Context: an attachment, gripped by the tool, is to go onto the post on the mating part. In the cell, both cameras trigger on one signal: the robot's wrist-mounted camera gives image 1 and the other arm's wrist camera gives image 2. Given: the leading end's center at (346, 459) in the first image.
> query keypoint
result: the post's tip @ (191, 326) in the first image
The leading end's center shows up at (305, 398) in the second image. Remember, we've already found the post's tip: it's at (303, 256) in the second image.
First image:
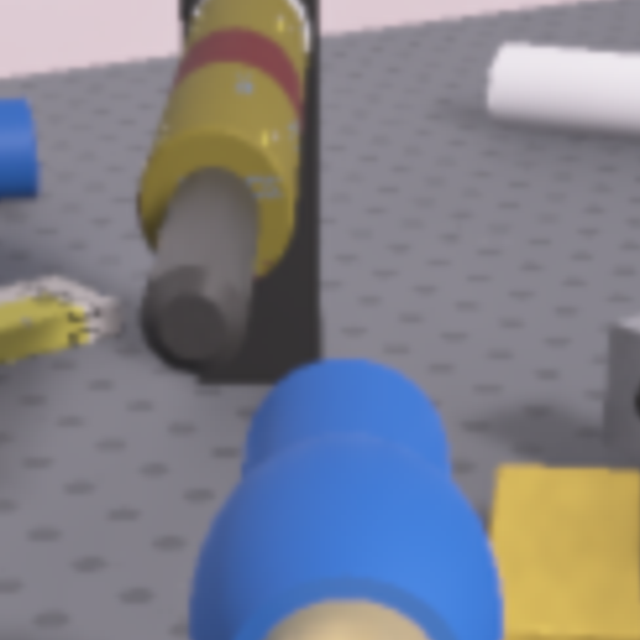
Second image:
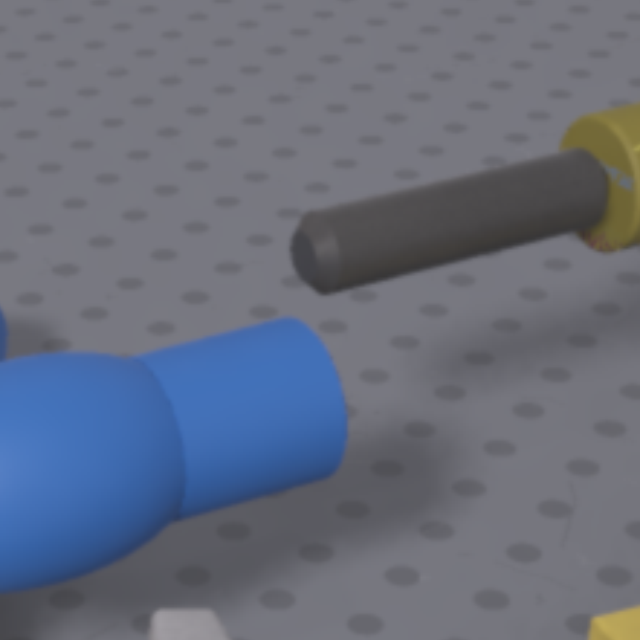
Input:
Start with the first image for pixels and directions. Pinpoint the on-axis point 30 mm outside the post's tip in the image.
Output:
(169, 436)
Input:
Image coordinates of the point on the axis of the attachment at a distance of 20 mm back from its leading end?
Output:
(346, 542)
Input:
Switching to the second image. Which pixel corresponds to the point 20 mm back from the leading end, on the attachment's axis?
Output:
(151, 440)
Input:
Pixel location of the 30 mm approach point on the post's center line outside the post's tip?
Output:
(77, 312)
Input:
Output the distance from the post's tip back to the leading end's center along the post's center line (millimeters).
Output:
8
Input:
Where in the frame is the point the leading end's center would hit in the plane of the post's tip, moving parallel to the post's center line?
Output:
(364, 382)
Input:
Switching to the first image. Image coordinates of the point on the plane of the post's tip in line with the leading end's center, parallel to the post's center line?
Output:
(346, 430)
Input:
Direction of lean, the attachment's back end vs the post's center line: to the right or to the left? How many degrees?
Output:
0°
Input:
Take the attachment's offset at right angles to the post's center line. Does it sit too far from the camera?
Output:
Yes.
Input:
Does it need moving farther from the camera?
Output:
No.
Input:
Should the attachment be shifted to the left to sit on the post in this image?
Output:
Yes
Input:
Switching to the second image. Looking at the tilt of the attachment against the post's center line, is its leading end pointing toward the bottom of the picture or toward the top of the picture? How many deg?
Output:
0°
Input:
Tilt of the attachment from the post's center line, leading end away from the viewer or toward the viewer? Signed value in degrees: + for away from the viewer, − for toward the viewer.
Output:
0
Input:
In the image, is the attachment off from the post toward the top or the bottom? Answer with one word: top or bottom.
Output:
bottom
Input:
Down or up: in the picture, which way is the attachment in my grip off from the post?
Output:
down
